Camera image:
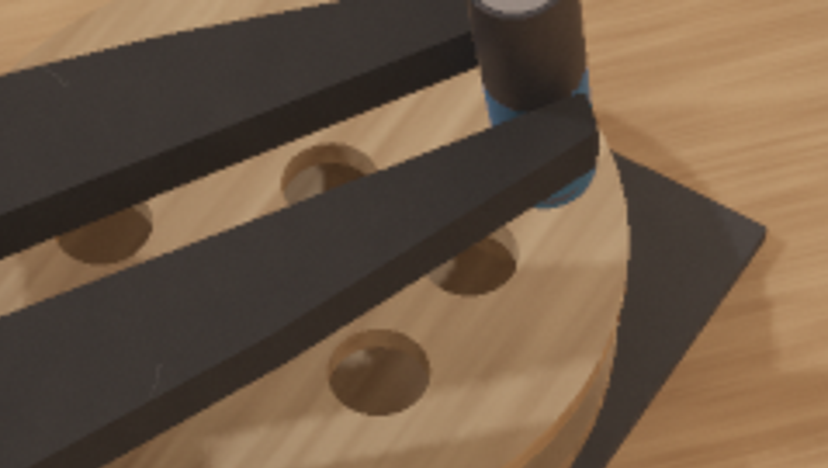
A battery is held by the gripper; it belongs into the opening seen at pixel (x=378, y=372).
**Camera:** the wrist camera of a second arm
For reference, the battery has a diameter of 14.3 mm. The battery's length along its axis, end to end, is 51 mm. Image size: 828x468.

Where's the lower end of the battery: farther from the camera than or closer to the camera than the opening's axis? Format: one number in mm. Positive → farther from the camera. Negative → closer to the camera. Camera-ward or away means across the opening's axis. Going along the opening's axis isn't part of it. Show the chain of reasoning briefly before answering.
Tip at [548, 165], opening at [378, 372]
Gap along the axis ≈ 27.1 mm
Pushed straight in, it lands at [537, 281]
Its miss has a component of 96.4 px farther from the camera
Scale that way ≈ 5.32 px/mm
Offset = 96.4 / 5.32 = 18.1 mm
Answer: 18.1
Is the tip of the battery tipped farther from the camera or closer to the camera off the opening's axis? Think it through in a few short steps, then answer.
If it were straight, the battery would be seen about 40° from end-on
It's seen about 29° from end-on
Its top leans 40 - 29 = 11° closer to the camera, so its tip points farther from the camera
Answer: Farther
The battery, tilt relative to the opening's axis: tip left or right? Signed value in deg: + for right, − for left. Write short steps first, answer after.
Tip at [548, 165]
30 mm back along its center line: [531, 53]
If it were straight, that would be at [563, 12]
The difference has a component of 30.3 px left
At about 7.56 px/mm, that's 30.3 / 7.56 = 4.0 mm
Its top leans asin(4.0 / 30) = 8° that way, so its tip points right
Answer: 8
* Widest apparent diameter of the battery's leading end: 99 px
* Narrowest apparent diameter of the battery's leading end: 89 px
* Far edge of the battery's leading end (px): [548, 120]
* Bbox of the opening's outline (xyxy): [327, 329, 430, 415]
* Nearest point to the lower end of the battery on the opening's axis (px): [377, 261]
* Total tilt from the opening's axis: 14 deg
